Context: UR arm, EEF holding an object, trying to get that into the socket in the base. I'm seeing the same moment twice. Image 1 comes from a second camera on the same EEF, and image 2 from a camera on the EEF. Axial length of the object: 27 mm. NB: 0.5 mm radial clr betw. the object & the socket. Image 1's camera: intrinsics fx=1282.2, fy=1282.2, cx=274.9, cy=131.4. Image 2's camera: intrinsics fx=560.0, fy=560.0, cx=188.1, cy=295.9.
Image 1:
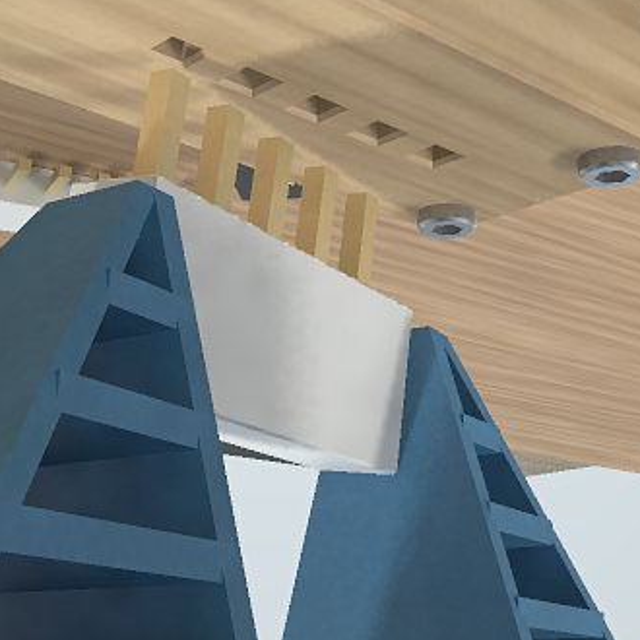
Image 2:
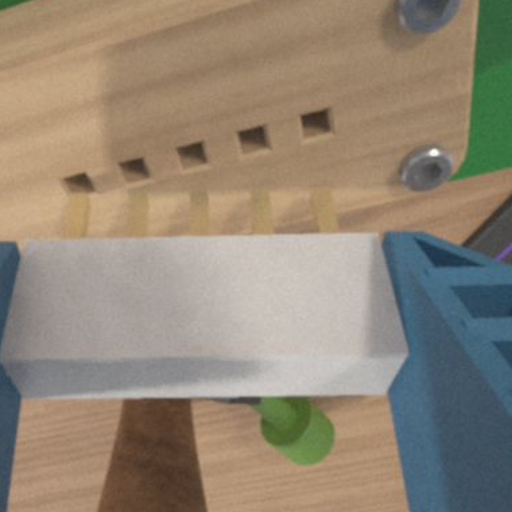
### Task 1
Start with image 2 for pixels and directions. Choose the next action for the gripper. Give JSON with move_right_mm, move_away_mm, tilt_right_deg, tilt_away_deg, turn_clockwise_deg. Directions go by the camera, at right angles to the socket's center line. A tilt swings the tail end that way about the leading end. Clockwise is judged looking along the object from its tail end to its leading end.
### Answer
{"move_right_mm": -0.8, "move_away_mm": -4.8, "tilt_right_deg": 0, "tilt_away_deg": -7, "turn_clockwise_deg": -15}
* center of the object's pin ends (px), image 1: (276, 142)
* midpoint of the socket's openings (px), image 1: (316, 109)
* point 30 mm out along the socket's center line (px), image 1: (314, 440)
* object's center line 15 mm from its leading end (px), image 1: (254, 298)
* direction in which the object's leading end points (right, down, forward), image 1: [0.13, -0.93, 0.34]
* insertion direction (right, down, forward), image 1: [0.02, -0.91, 0.41]
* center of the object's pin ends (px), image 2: (199, 197)
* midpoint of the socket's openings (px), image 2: (192, 158)
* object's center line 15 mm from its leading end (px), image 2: (200, 287)
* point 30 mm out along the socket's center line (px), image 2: (195, 340)
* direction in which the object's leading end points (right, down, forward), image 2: [0.00, -0.82, 0.58]
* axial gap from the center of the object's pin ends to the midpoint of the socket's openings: 2 mm
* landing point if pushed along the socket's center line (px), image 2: (199, 188)
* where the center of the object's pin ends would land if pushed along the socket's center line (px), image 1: (277, 123)
